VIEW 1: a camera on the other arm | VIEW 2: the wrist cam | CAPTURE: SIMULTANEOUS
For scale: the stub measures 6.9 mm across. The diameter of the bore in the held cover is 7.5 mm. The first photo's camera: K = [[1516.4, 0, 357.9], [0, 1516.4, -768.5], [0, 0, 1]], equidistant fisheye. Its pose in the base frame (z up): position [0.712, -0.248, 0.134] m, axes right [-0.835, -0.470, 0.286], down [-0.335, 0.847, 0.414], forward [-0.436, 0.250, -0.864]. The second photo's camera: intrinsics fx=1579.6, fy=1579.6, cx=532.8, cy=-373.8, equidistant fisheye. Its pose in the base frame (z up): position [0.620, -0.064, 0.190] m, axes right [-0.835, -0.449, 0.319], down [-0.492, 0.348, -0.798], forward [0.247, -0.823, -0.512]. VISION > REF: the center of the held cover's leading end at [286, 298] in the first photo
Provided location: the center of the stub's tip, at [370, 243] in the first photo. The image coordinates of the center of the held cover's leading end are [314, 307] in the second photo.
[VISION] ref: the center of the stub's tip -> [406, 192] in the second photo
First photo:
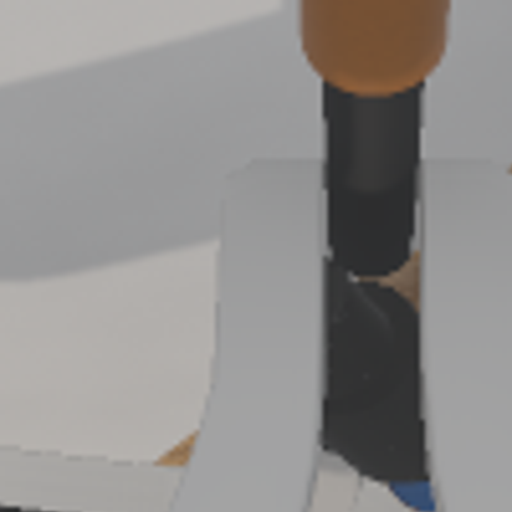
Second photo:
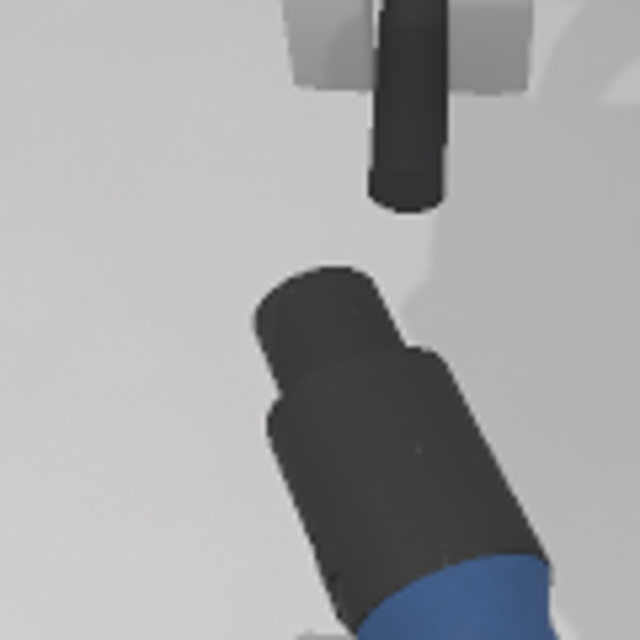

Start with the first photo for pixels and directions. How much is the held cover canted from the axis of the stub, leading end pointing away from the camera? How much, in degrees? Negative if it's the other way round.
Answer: 8
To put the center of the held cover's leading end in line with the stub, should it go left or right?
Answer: Right
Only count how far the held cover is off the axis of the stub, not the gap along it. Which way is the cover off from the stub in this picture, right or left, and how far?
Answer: Left, 7.3 mm
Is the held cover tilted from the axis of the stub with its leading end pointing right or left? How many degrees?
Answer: 23 degrees left
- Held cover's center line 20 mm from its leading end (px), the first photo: [373, 382]
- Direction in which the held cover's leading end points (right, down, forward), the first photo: [-0.39, -0.86, -0.33]
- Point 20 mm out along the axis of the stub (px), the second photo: [398, 387]
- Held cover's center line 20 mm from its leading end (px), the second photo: [399, 494]
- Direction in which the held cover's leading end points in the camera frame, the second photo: [-0.41, -0.45, 0.80]
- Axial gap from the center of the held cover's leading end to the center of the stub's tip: 12.6 mm
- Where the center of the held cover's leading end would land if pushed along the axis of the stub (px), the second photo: [324, 188]
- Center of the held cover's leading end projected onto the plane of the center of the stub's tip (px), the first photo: [281, 244]
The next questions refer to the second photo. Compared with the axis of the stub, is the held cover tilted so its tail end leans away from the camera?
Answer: No
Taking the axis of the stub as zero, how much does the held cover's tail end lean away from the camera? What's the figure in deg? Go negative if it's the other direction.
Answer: -8
